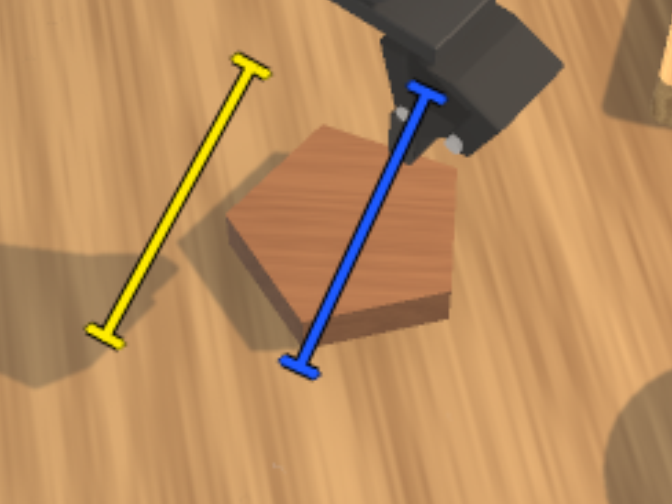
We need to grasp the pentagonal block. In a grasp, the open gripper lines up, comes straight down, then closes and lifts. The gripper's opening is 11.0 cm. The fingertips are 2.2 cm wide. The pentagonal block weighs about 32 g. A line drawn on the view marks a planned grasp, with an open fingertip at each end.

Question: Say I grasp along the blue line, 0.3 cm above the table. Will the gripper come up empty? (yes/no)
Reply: no
